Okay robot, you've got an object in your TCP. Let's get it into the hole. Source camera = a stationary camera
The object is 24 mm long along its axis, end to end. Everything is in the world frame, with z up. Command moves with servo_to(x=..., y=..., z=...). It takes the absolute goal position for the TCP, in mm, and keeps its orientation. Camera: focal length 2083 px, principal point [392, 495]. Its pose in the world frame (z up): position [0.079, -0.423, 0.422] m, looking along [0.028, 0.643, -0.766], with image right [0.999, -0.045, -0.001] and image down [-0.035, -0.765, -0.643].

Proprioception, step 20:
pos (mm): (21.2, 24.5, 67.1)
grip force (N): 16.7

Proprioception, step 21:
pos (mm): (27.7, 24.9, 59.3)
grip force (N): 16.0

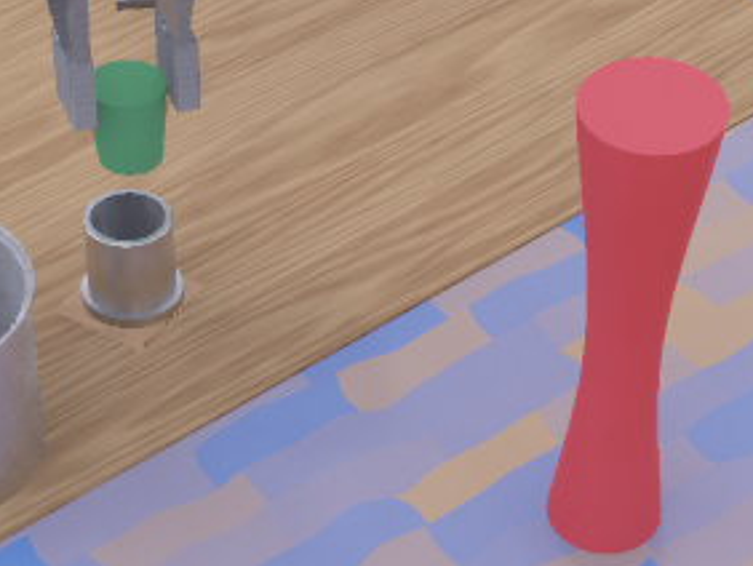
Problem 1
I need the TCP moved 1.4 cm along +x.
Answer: servo_to(x=41.7, y=24.9, z=59.3)

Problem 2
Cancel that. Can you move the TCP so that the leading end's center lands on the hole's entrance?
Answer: servo_to(x=26.4, y=10.9, z=49.4)
